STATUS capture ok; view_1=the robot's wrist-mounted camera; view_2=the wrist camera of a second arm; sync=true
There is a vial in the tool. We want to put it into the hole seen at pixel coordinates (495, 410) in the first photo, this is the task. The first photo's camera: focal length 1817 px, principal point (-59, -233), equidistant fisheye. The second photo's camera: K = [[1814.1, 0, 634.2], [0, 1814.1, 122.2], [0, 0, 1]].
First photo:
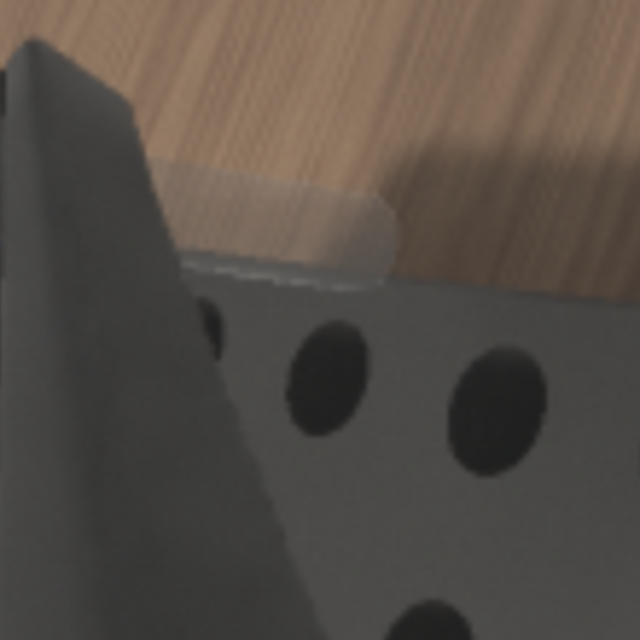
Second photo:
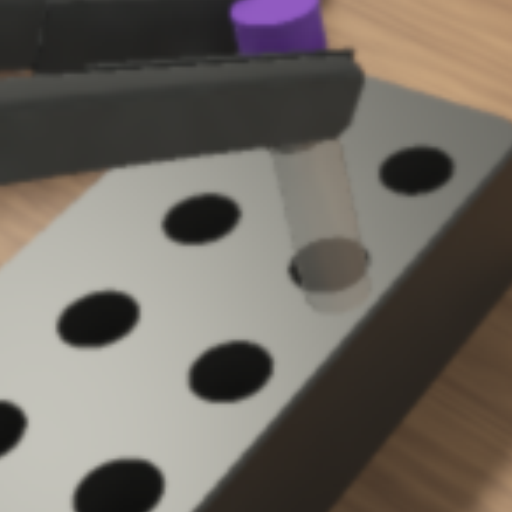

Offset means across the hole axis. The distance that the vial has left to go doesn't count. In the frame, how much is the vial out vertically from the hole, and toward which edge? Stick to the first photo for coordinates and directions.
10 mm, toward the top edge

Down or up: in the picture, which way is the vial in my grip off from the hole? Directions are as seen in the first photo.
up

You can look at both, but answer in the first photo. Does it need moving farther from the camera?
No.

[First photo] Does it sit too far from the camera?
Yes.

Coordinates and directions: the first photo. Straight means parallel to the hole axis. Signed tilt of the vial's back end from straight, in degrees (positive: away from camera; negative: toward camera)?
+5.6°

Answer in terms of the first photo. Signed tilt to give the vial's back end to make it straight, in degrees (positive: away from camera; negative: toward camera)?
-5.6°
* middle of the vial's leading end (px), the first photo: (372, 244)
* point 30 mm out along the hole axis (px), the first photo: (226, 335)
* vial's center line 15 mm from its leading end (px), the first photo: (224, 221)
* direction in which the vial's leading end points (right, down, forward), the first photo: [0.91, 0.25, 0.32]
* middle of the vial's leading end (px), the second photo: (339, 296)
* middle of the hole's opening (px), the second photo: (230, 371)
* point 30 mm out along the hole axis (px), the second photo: (186, 199)
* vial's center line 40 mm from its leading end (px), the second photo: (278, 20)
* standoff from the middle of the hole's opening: 9 mm
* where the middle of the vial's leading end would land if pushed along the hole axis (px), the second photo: (349, 347)
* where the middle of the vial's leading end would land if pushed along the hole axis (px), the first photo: (445, 269)

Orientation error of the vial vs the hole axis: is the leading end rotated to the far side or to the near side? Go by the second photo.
near side
